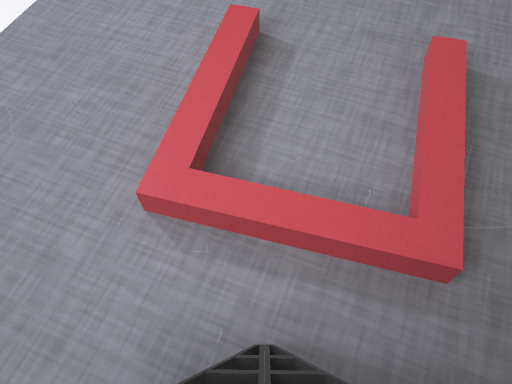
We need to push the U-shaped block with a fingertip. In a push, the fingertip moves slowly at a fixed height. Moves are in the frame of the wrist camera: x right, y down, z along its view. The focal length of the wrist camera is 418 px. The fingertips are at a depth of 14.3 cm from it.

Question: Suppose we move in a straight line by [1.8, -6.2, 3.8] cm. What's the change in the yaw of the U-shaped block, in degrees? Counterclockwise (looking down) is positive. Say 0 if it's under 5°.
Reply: 0

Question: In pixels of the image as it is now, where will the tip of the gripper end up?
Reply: [304, 175]

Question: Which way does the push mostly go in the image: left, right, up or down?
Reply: up

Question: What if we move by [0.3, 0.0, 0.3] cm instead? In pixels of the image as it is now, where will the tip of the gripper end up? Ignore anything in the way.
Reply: [274, 348]

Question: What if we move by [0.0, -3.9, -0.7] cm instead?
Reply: [264, 239]
